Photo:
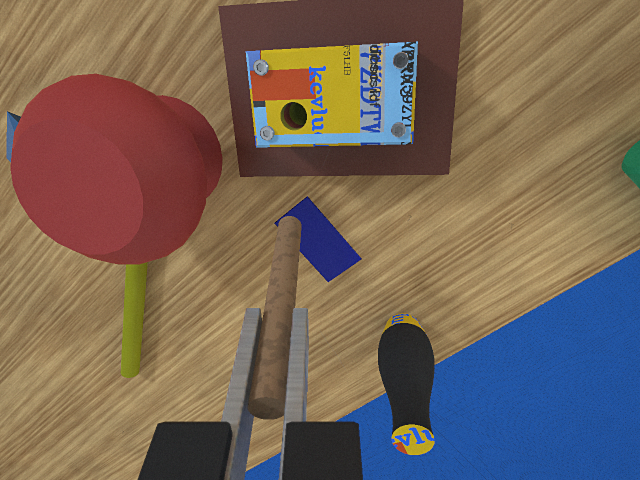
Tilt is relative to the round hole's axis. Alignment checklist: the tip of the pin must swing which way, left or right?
right
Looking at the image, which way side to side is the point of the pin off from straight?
Left
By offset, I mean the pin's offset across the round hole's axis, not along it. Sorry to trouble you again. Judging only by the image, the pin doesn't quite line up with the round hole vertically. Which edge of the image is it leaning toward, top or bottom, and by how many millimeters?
Bottom, 39.4 mm
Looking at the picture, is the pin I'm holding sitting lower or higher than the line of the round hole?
lower
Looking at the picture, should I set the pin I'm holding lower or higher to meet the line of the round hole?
higher
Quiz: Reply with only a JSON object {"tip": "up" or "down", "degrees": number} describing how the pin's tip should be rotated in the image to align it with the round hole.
{"tip": "down", "degrees": 12}
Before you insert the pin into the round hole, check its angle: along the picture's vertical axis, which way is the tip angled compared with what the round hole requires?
Up
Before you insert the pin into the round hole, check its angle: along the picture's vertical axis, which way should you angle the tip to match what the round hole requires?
Down
